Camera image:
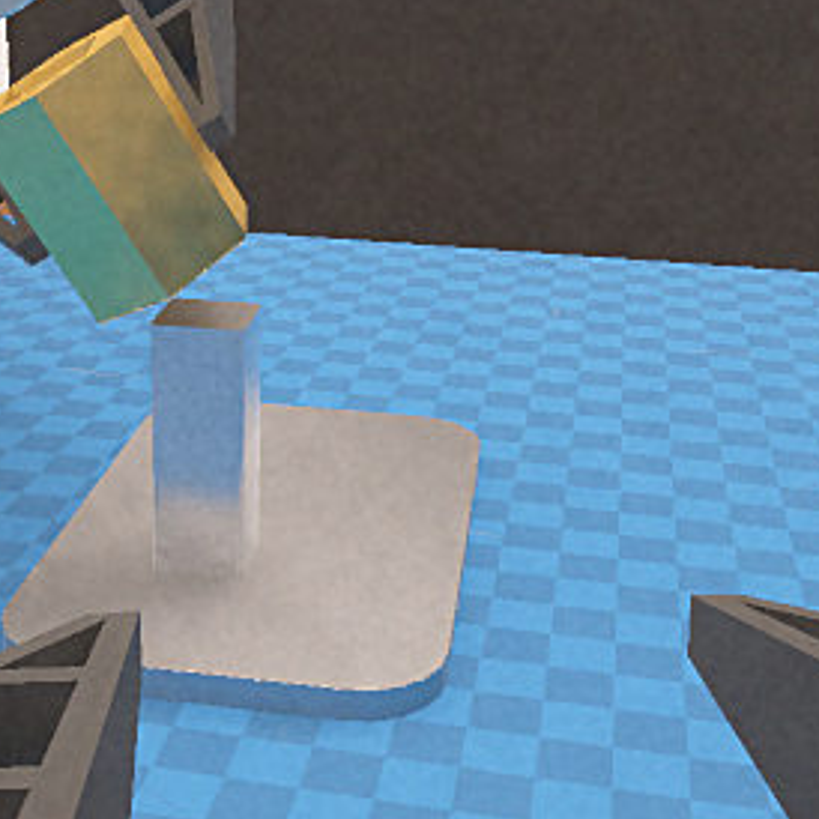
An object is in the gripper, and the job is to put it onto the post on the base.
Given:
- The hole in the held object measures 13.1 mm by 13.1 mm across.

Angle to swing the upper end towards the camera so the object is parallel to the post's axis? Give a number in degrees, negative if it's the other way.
-2.3
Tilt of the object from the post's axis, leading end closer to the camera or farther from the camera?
farther
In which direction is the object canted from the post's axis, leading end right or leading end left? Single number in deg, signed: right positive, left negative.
31.8
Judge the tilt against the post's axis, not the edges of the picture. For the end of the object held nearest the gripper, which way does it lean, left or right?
left
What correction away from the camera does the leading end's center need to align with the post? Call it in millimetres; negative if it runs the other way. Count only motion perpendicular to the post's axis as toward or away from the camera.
0.6
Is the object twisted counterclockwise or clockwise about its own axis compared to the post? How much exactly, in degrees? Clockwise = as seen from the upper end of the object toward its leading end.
counterclockwise, 10.4 degrees
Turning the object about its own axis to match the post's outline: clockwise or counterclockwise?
clockwise
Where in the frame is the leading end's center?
[175, 266]
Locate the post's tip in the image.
[207, 313]
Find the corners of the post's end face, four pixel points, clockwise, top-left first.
[172, 297], [262, 303], [244, 331], [148, 324]
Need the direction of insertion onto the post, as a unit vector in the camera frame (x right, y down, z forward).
[-0.01, 0.92, 0.40]
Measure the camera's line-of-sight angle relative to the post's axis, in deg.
73.0 degrees
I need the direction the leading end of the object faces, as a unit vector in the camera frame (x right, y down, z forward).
[0.51, 0.76, 0.40]
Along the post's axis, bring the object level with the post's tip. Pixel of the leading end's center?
[175, 315]
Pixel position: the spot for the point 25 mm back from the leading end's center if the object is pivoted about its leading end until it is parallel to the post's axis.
[173, 70]
